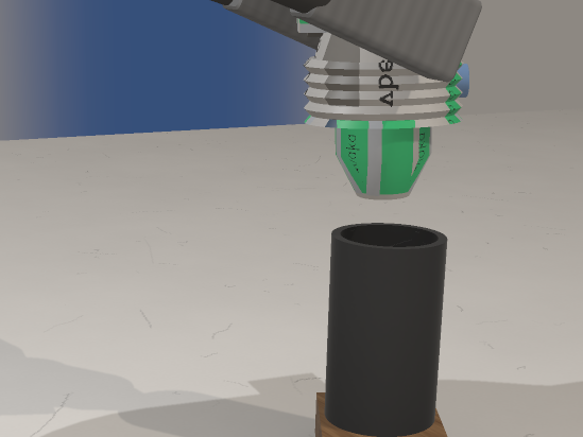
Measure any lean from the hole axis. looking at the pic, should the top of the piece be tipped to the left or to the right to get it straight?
right
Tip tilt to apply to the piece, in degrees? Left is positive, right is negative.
+3°
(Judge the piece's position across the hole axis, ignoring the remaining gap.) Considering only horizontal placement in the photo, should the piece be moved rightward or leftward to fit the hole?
It should be moved rightward.
